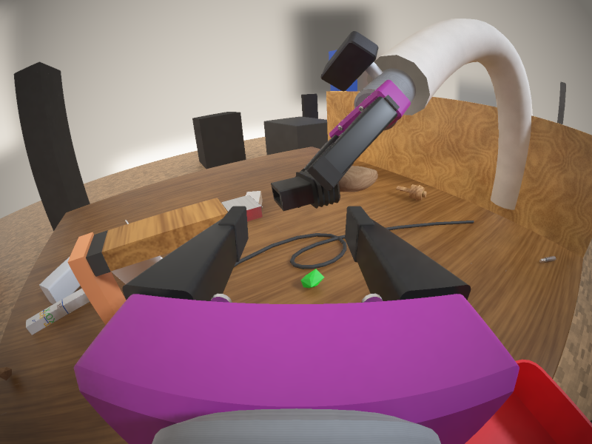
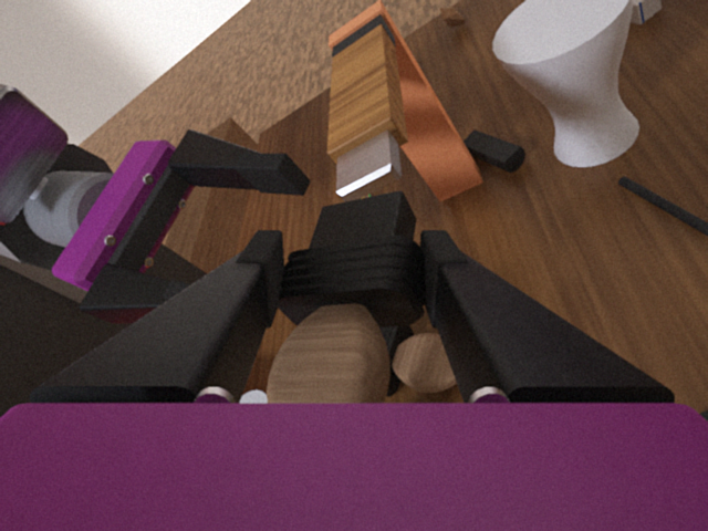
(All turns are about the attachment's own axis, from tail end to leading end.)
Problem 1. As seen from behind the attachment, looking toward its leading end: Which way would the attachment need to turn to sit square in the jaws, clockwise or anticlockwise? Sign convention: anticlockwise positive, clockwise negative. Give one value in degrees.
-26
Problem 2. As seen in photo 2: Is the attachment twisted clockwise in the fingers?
No
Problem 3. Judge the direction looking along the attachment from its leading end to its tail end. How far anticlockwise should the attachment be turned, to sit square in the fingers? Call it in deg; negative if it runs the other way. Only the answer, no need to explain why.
+26
